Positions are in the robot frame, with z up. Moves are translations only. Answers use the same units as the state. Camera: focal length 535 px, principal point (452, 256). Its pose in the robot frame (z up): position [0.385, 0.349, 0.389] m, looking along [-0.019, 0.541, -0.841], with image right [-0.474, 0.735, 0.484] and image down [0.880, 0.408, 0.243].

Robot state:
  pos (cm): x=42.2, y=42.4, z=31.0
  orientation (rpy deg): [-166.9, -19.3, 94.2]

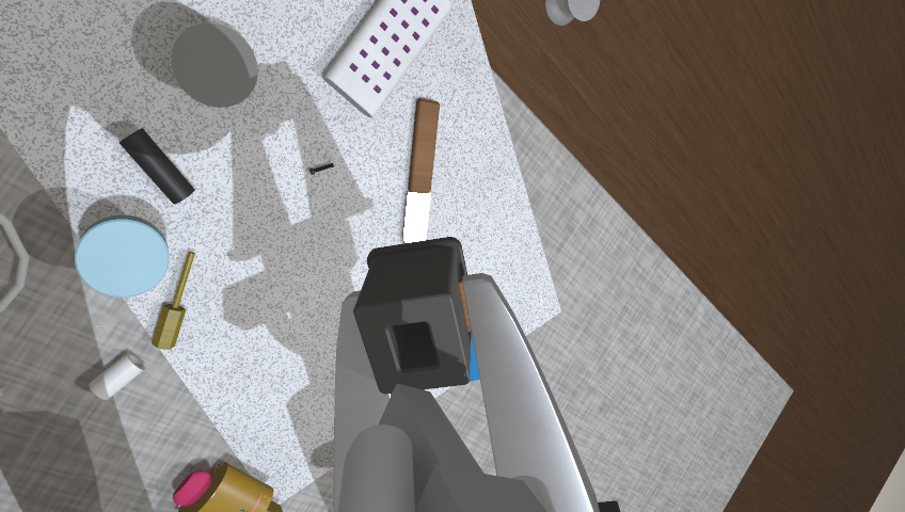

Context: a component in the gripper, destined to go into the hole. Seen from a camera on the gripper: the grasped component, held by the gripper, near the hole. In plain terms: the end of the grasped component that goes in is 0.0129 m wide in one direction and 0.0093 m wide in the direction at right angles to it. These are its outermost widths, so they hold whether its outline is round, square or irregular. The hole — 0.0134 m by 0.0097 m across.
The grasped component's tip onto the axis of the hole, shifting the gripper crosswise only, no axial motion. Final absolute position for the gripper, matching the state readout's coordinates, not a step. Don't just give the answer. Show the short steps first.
Now at x=42.2, y=42.4, z=31.0
Move by x=-0.7, y=-0.5, z=0.2
x: 42.2 - 0.7 = 41.5
y: 42.4 - 0.5 = 41.9
z: 31.0 + 0.2 = 31.2
=> x=41.5, y=41.9, z=31.2
